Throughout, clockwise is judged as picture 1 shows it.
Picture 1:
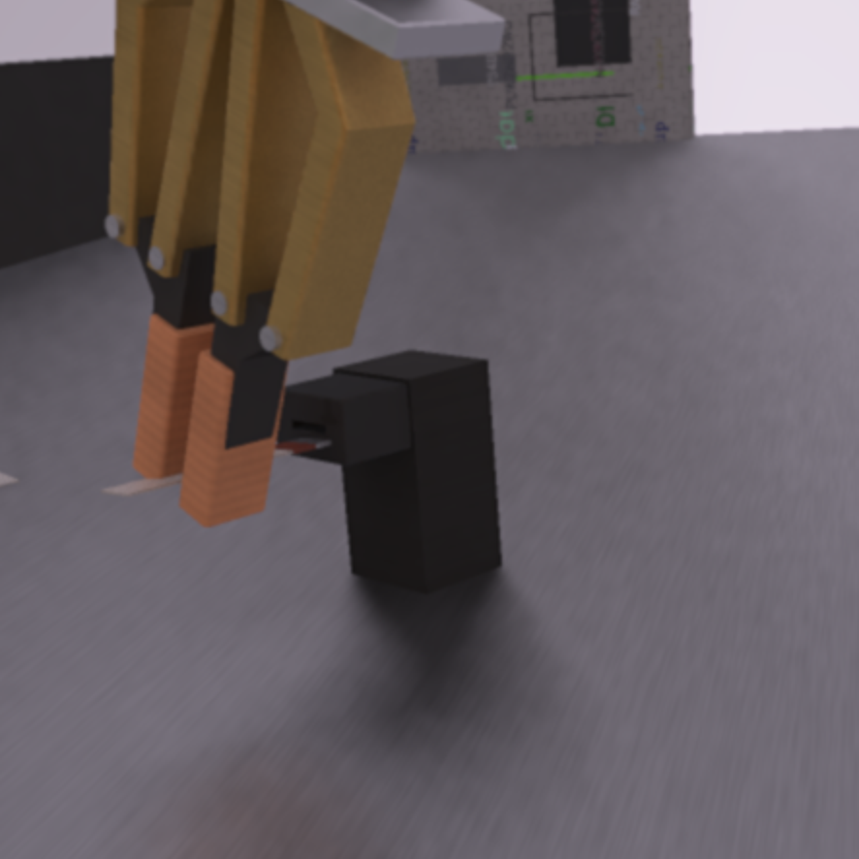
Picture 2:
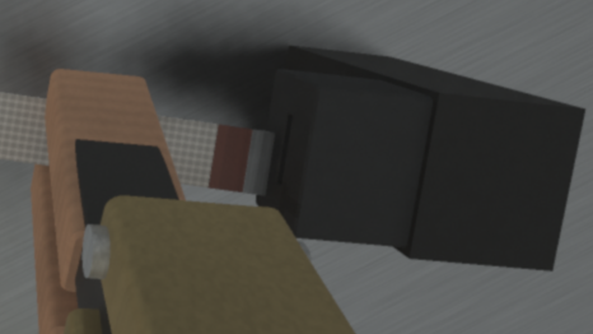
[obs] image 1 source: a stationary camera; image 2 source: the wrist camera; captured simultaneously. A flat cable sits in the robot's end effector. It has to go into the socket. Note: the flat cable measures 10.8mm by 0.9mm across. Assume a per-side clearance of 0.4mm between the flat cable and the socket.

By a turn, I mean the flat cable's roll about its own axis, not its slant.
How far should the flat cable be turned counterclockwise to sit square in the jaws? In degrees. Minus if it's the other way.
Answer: -27
